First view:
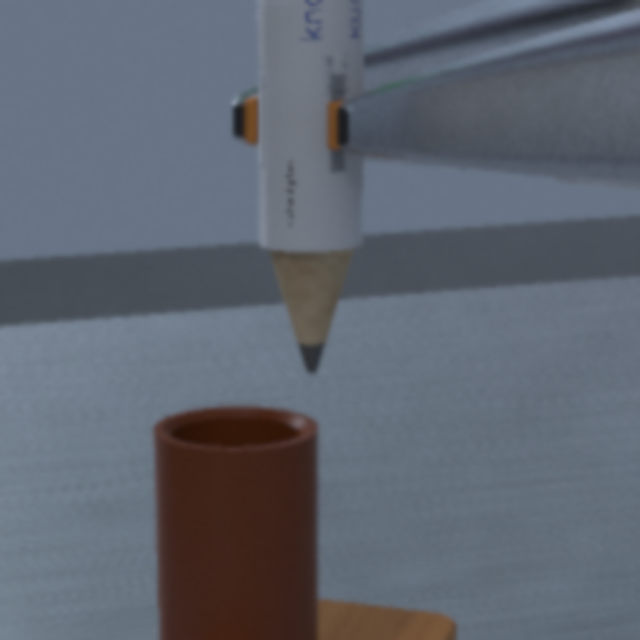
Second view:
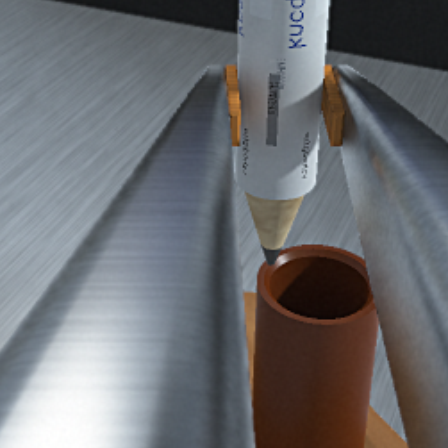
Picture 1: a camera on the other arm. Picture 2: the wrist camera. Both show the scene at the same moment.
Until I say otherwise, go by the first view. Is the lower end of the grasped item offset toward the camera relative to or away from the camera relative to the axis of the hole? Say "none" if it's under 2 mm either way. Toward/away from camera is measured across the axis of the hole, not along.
Toward

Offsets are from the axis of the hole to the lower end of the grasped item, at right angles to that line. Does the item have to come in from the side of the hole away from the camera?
No

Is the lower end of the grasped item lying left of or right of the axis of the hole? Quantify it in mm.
Right, 11.8 mm
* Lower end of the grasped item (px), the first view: [311, 373]
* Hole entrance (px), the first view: [235, 426]
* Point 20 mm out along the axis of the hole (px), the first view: [233, 301]
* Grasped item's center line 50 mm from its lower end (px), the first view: [310, 36]
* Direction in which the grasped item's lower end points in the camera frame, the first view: [0.04, 0.97, 0.25]
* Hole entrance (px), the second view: [319, 282]
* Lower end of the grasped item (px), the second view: [270, 263]
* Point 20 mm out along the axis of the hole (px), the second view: [325, 201]
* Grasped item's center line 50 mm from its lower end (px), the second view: [282, 28]
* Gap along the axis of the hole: 9.5 mm
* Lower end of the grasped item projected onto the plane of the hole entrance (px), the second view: [269, 301]
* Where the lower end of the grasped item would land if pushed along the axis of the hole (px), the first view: [311, 433]

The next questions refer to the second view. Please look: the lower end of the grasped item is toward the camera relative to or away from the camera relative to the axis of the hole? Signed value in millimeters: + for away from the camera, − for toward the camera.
-7.4

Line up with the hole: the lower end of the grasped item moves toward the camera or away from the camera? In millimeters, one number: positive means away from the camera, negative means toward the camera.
+7.4

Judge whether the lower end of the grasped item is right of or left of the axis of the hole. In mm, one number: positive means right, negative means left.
-9.9

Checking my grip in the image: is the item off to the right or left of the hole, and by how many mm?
Left, 9.9 mm
